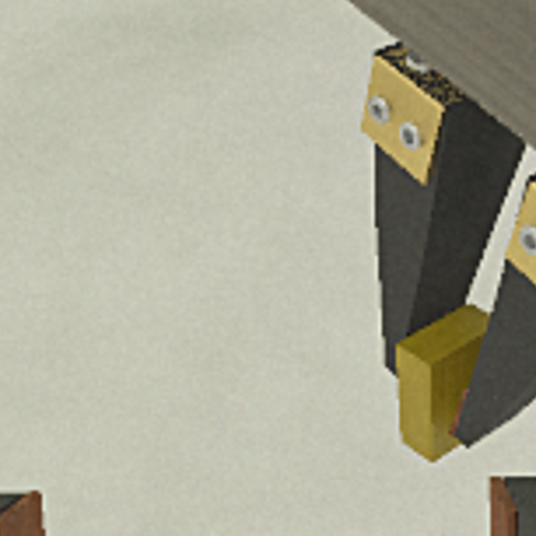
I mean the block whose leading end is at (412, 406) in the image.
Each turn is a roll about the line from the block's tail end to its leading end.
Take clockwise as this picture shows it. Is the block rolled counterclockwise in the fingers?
yes
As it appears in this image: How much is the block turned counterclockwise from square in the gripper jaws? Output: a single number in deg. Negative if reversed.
19
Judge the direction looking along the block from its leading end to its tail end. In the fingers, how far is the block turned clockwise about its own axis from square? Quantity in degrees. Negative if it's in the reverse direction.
-19
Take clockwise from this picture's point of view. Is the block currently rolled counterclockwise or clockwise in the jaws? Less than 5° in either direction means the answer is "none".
counterclockwise
